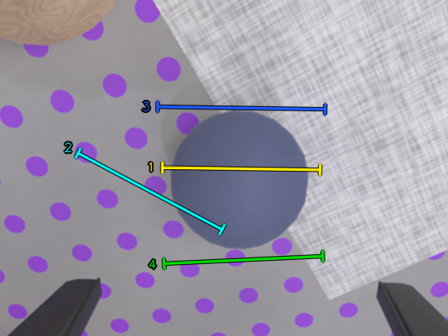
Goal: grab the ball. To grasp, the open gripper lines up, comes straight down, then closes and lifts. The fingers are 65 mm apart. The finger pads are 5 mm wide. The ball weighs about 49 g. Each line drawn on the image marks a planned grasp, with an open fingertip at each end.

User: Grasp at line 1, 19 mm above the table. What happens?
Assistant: It's held firmly, and lifts cleanly.
